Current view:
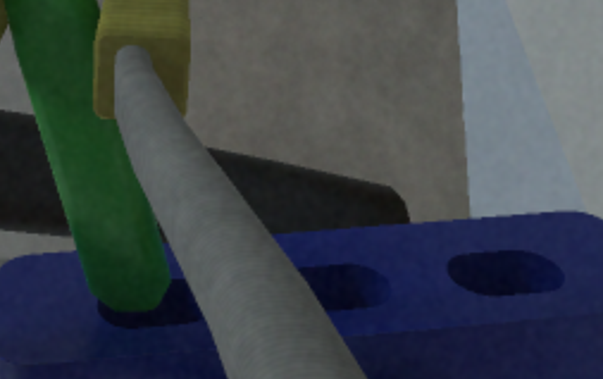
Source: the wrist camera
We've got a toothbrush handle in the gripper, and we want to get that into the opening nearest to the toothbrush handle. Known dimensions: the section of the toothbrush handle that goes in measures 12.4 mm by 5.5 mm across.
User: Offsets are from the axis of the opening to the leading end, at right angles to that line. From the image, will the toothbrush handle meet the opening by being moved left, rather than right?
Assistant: No
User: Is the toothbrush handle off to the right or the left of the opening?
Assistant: It's off to the left.
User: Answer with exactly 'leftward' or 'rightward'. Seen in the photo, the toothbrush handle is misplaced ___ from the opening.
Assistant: leftward
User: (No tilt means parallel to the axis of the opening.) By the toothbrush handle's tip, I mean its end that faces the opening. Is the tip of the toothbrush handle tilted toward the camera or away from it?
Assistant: away
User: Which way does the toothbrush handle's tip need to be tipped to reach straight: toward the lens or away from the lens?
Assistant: Toward the lens, by 6.5°.
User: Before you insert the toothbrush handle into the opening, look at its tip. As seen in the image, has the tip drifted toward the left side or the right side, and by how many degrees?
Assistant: The right side, 10.8 degrees
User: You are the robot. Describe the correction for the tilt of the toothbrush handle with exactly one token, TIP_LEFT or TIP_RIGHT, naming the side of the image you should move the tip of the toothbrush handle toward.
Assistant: TIP_LEFT
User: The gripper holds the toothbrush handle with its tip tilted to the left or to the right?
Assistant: The tip is tilted to the right.
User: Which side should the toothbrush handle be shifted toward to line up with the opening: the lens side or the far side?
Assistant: the far side
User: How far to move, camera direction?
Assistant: 1 mm away from the camera.
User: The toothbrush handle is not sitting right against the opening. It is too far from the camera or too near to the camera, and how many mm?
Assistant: Too near to the camera, by 1 mm.
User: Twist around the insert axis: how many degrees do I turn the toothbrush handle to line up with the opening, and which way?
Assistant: 15.9°, counterclockwise
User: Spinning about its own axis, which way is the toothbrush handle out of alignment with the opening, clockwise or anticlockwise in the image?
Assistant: It's out clockwise.
